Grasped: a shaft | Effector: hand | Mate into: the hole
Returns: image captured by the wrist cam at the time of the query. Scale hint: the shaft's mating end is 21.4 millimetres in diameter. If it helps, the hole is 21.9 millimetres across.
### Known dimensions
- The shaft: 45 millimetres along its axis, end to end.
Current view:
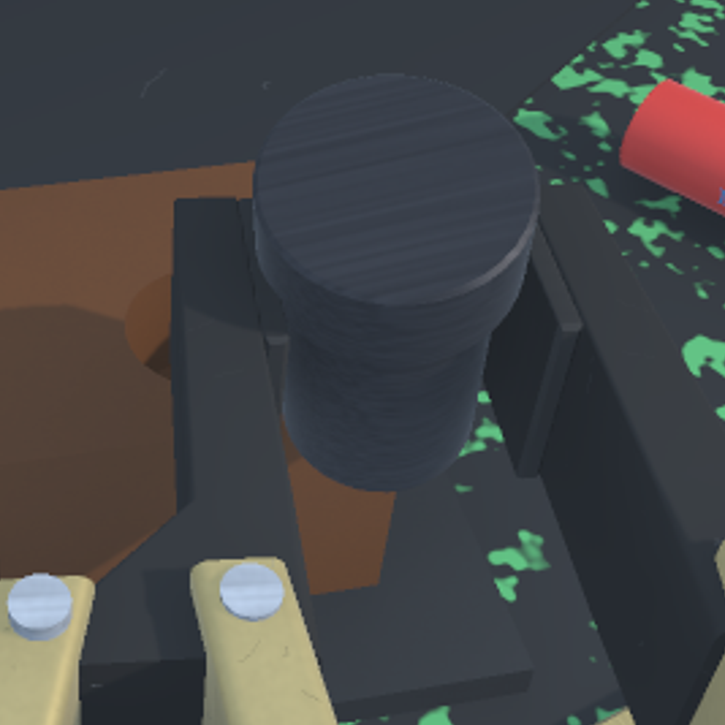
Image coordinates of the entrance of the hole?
(210, 325)
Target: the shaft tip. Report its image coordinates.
(376, 411)
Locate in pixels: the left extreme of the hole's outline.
(125, 315)
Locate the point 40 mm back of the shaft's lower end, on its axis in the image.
(391, 215)
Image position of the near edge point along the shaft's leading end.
(373, 482)
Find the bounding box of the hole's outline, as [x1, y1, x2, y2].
[124, 267, 295, 388]
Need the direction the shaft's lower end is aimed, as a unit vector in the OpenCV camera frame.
[0.11, 0.57, 0.81]
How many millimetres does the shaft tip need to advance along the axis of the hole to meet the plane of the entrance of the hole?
5 mm
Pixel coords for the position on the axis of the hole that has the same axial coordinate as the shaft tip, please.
(211, 295)
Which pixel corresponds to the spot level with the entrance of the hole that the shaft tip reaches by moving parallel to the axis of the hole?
(371, 441)
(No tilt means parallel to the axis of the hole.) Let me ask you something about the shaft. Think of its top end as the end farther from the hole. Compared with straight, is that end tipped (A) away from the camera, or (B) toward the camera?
B
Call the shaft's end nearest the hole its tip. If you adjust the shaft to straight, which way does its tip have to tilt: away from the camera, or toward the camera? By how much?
Toward the camera, 16 degrees
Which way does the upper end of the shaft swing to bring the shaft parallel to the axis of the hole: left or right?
Right
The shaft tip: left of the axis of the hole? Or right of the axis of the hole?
Right
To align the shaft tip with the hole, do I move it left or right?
Left
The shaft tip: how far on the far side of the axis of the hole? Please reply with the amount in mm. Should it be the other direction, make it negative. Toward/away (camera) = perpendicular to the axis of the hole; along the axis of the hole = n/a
-16
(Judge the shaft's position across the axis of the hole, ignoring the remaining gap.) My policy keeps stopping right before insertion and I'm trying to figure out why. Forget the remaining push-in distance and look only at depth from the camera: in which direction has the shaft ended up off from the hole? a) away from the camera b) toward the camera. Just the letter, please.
b
